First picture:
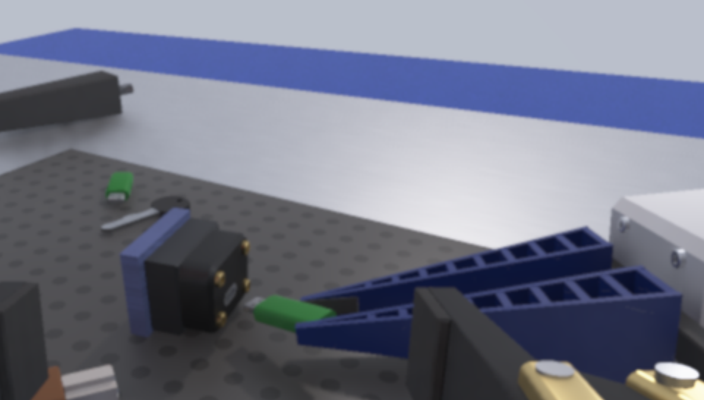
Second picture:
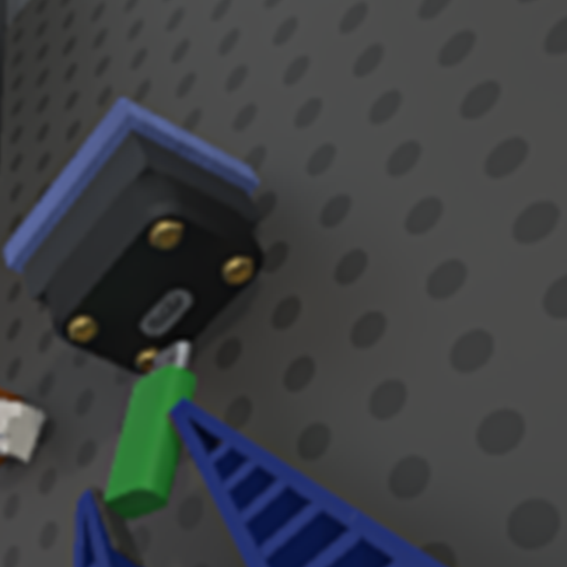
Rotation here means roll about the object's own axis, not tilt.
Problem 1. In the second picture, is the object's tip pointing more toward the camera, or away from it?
Away
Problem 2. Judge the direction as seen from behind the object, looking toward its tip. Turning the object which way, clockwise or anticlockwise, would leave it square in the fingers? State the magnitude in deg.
Clockwise, 7°
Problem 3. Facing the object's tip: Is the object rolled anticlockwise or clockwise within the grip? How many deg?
Clockwise, 7°
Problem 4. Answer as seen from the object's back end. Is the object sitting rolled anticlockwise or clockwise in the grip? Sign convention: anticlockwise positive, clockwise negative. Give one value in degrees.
7
